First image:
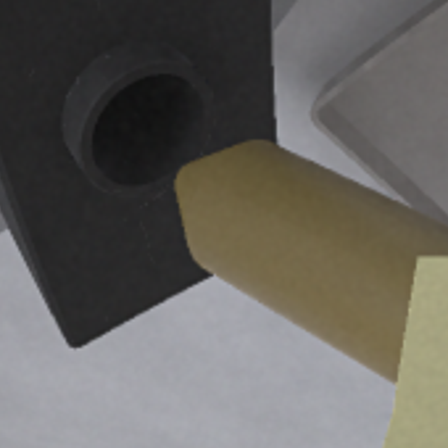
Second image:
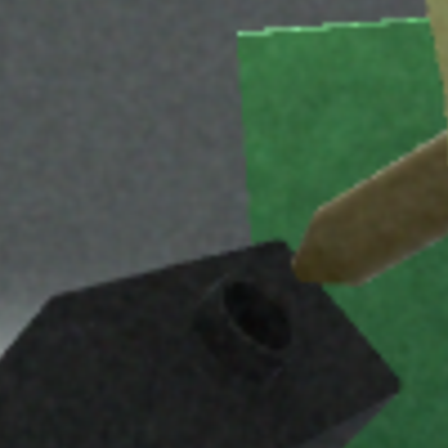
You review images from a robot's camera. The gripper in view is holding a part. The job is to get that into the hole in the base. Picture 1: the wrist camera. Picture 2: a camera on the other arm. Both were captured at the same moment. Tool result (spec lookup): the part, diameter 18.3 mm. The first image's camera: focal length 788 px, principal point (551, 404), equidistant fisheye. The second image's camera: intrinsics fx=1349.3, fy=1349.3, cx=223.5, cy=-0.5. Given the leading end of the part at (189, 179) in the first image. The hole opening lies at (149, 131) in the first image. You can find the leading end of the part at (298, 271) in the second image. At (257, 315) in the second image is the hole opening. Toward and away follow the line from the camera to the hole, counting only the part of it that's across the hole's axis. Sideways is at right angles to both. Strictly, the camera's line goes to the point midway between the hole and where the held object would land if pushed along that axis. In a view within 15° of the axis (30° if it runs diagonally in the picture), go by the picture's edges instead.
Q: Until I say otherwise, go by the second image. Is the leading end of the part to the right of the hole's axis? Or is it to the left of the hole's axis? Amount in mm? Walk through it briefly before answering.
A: Tip at (298, 271), hole at (257, 315)
Gap along the axis ≈ 14.7 mm
Pushed straight in, it lands at (257, 315)
Its miss has a component of 0.3 px right
Scale that way ≈ 4.64 px/mm
Offset = 0.3 / 4.64 = 0.1 mm
So: 0.1 mm right
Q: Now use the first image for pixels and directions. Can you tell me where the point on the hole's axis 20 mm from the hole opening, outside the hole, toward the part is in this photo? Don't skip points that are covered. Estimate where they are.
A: (206, 199)
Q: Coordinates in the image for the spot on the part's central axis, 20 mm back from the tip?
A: (289, 232)
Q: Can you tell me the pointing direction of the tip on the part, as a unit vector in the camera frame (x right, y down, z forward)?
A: [-0.85, -0.47, 0.25]
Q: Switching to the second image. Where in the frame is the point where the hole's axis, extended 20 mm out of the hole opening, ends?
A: (313, 254)
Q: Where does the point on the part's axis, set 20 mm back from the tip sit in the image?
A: (373, 226)
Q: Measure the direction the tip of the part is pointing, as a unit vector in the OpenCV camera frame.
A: [-0.76, 0.54, 0.36]
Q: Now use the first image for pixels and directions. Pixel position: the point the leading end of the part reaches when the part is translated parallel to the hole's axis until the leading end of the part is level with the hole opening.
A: (149, 131)
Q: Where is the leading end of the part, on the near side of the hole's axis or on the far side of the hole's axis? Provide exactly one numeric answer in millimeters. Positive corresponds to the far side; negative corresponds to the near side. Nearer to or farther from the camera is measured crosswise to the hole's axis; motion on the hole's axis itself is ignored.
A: 0.0
